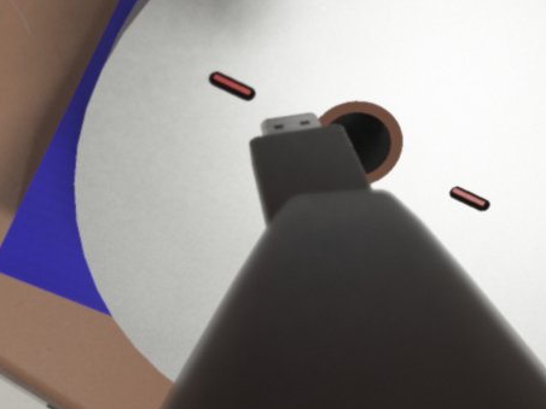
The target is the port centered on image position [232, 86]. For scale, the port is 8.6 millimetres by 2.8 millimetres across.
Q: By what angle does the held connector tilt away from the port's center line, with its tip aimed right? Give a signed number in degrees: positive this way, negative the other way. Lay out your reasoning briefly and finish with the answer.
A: Tip at (288, 122)
10 mm back along its center line: (300, 156)
If it were straight, that would be at (293, 154)
The difference has a component of 7.3 px right
At about 7.65 px/mm, that's 7.3 / 7.65 = 1.0 mm
Its rear end leans asin(1.0 / 10) = 6° that way, so its tip points left
Answer: -6

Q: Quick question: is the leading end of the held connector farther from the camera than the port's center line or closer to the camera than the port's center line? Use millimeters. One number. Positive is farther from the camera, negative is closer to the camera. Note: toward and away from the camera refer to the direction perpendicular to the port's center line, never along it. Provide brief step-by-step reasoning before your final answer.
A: Tip at (288, 122), port at (232, 86)
Gap along the axis ≈ 21.2 mm
Pushed straight in, it lands at (281, 69)
Its miss has a component of 14.4 px closer to the camera
Scale that way ≈ 5.57 px/mm
Offset = 14.4 / 5.57 = 2.6 mm
Answer: -2.6

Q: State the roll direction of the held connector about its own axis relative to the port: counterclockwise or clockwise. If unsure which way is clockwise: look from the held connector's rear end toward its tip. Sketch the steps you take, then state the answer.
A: Across its tip, its midline runs from (260, 126) to (317, 117)
Matched to the port, that would run from (263, 111) to (313, 132)
So it's rolled about 34° counterclockwise
Answer: counterclockwise

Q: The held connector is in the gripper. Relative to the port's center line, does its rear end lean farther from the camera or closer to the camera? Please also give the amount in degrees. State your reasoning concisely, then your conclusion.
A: Tip at (288, 122)
10 mm back along its center line: (300, 156)
If it were straight, that would be at (293, 154)
The difference has a component of 2.9 px farther from the camera
At about 6.83 px/mm, that's 2.9 / 6.83 = 0.4 mm
Its rear end leans asin(0.4 / 10) = 2° that way, so its tip points closer to the camera
Answer: 2° farther

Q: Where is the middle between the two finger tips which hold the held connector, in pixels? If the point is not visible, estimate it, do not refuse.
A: (346, 271)

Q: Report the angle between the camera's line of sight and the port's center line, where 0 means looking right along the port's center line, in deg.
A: 22

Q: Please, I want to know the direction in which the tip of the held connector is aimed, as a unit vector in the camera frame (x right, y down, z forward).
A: [-0.15, -0.40, 0.90]

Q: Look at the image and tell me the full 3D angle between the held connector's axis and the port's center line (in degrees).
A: 6
